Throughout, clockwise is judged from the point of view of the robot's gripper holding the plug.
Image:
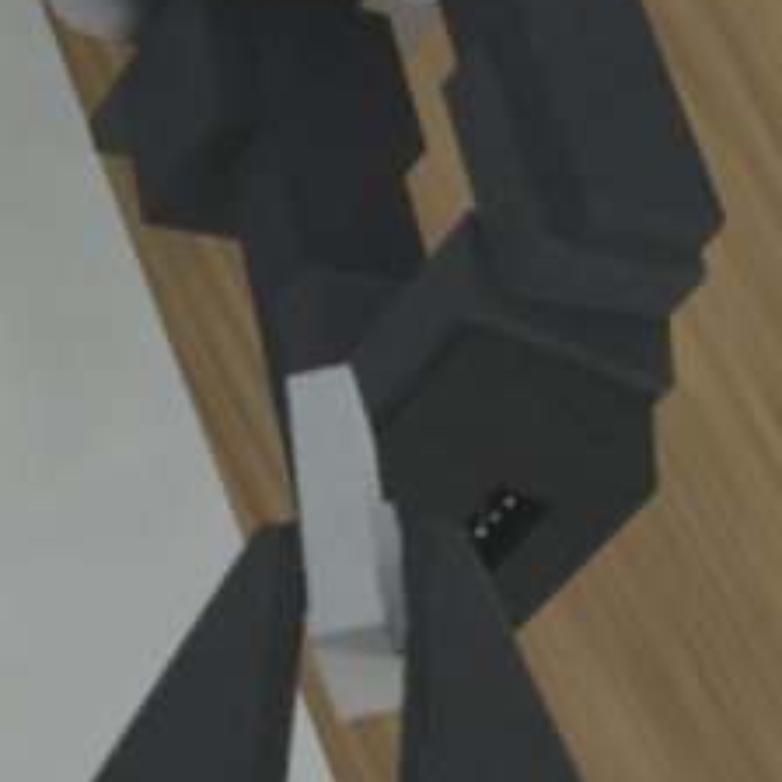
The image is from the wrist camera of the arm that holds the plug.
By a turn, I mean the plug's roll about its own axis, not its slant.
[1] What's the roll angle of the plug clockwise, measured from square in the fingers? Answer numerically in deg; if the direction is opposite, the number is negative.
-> -8
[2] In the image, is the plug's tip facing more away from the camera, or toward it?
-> Away
